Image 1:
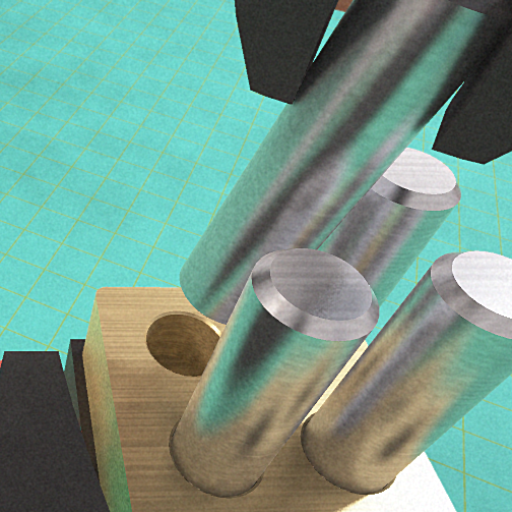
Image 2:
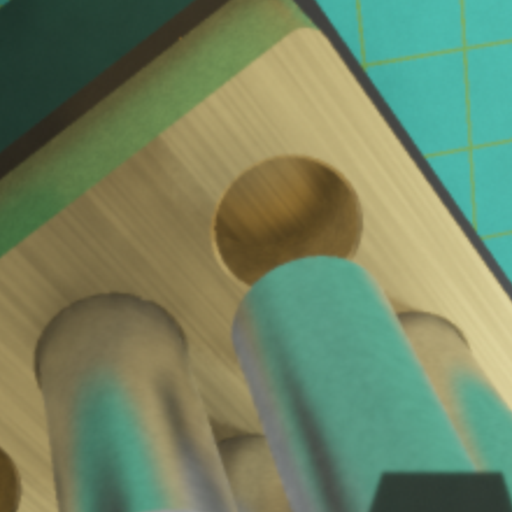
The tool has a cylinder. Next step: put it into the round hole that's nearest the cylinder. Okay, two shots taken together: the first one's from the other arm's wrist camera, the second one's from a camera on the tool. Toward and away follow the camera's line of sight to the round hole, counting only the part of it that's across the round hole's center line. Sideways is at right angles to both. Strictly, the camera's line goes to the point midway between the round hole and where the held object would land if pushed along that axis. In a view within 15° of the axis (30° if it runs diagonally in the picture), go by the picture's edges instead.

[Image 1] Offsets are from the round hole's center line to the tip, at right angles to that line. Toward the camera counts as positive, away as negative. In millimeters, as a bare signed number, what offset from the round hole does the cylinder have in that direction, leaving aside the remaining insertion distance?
2

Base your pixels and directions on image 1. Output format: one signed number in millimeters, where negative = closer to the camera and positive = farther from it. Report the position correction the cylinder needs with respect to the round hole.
2

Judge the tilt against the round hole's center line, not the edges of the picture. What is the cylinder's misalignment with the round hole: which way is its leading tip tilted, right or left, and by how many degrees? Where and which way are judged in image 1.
Left, 10 degrees

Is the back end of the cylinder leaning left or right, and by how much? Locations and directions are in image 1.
Right, 10°

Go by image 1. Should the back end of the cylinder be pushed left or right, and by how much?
Left, 10°

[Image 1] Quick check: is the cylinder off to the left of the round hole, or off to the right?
It's off to the right.

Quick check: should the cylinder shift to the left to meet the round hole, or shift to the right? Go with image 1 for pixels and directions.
It should shift to the left.

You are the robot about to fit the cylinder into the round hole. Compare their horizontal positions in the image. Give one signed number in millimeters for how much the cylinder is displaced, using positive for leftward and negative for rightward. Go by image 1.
-2 mm
